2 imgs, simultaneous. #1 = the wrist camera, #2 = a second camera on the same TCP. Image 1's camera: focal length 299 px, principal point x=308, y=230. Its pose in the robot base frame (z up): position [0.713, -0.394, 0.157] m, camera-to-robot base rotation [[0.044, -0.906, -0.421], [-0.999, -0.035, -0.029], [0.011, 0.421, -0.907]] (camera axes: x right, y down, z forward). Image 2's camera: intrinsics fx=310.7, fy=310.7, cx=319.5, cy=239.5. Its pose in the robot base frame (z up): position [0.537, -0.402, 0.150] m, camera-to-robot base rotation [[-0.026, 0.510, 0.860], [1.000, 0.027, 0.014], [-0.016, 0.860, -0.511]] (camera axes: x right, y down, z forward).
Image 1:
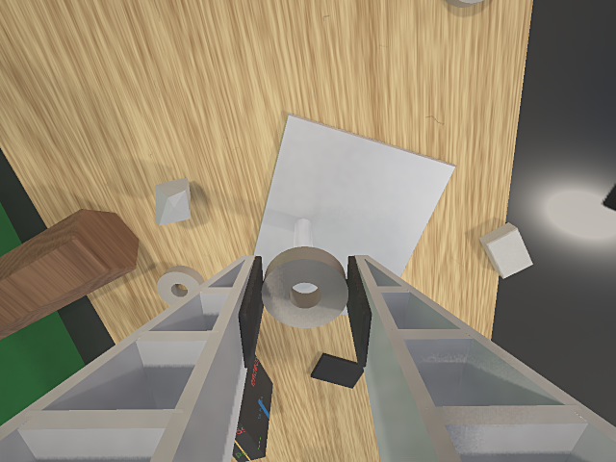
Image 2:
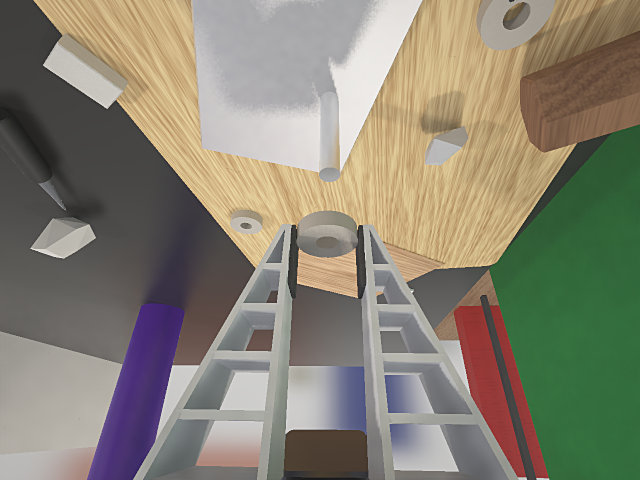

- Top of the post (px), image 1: x=302, y=279
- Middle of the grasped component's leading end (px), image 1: x=305, y=281
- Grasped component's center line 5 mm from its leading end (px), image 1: x=305, y=290
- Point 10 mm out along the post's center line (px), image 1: x=302, y=294
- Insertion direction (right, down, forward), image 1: [-0.01, -0.42, 0.91]
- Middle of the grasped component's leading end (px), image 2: x=327, y=228
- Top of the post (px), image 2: x=329, y=174
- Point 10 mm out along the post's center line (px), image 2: x=329, y=192
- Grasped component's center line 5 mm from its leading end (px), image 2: x=327, y=237
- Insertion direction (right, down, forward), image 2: [0.02, -0.86, 0.51]
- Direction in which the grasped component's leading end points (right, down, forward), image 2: [0.00, -0.84, 0.54]
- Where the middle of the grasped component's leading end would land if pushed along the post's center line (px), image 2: x=327, y=193
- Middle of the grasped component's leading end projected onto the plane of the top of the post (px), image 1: x=305, y=251
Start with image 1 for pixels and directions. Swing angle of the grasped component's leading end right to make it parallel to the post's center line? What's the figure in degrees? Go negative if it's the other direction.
-1
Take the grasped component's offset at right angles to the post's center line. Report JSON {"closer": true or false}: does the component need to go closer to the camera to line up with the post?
{"closer": false}
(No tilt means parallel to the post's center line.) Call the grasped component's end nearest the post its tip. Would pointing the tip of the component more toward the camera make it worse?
Yes
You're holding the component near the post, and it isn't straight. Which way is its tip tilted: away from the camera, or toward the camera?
toward
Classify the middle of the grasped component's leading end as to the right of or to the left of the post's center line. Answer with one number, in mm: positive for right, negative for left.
1
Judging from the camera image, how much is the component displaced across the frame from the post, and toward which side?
1 mm toward the right
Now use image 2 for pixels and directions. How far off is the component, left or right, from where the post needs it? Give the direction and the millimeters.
1 mm left
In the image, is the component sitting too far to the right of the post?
No
